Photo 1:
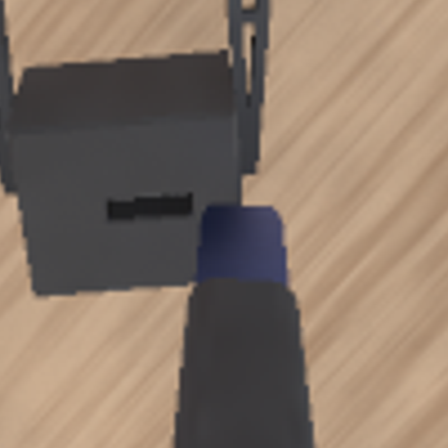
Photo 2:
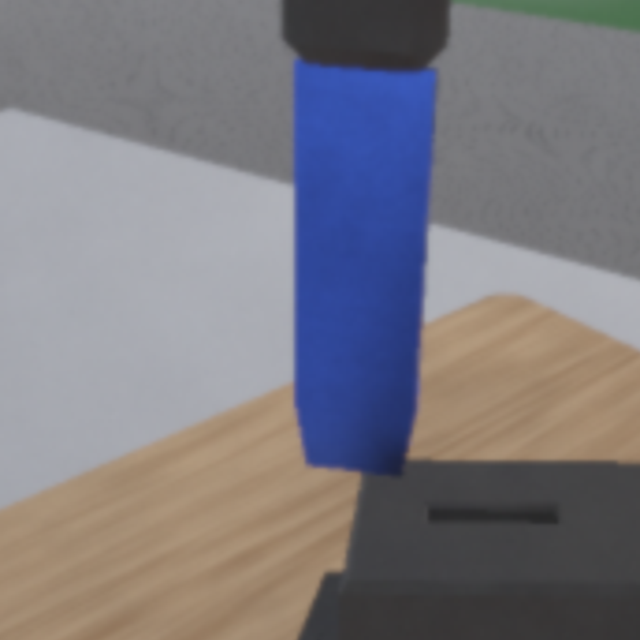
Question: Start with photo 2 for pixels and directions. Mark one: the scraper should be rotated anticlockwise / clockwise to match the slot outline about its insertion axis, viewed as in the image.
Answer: anticlockwise
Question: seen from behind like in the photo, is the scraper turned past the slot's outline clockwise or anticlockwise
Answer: clockwise
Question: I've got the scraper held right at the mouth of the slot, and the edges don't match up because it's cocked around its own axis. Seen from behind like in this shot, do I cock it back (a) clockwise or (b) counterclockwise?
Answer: b
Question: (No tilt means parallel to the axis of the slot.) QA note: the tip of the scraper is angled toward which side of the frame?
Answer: Left
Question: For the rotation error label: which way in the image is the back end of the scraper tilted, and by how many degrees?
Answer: Right, 2.8°
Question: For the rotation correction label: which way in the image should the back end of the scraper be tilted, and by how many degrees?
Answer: Left, 2.8°
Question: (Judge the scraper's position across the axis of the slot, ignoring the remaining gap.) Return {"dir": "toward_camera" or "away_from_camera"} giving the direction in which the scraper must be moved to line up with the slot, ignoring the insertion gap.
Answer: {"dir": "away_from_camera"}
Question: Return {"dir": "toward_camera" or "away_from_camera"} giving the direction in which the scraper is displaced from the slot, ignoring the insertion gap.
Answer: {"dir": "toward_camera"}
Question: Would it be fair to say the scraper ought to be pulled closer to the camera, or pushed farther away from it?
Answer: pushed
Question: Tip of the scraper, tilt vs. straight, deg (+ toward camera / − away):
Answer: -7.8°
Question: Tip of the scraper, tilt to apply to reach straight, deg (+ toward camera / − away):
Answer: 7.8°
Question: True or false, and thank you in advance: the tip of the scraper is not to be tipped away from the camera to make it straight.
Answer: True
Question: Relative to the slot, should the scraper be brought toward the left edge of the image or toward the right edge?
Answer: It should be brought toward the right edge.
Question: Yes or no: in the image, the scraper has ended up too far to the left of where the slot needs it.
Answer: Yes
